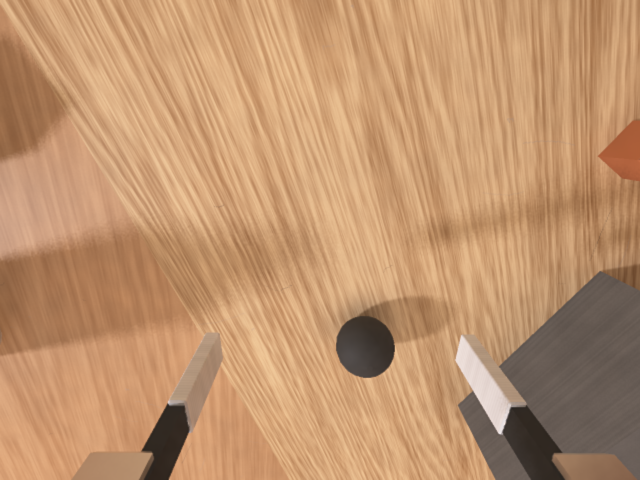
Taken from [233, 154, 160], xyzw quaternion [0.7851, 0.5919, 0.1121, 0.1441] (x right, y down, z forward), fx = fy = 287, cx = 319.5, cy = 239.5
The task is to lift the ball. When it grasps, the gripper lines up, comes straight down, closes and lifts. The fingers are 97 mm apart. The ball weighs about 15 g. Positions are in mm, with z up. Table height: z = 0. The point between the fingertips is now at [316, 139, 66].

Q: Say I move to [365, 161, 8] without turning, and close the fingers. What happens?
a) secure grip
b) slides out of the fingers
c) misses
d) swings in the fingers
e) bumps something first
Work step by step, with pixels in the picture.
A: Open fingertips: [310, 333] and [458, 334]
Their height above the table: 8 mm
Way in: clear.
The fingers overlap it by 28 mm from their tips.
Width at the pads: 35 mm
Once gripped, the pads press on it head-on.
Weight: about 15 g
Center of mass: [364, 345], 0 mm horizontally from the middle of where it's gripped
The pads can hold that.
Answer: a

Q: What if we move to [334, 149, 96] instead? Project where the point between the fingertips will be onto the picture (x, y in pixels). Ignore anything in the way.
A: [386, 446]

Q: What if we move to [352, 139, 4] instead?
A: [347, 323]

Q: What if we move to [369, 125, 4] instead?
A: [332, 347]

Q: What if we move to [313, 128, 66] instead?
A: [310, 348]
